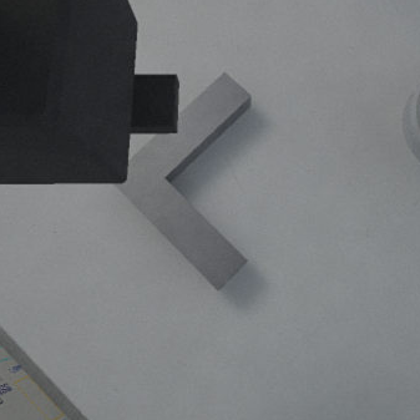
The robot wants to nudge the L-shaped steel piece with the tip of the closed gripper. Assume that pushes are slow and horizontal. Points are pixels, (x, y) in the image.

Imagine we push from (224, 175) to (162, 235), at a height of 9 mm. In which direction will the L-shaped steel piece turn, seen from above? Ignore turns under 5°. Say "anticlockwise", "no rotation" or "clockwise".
clockwise
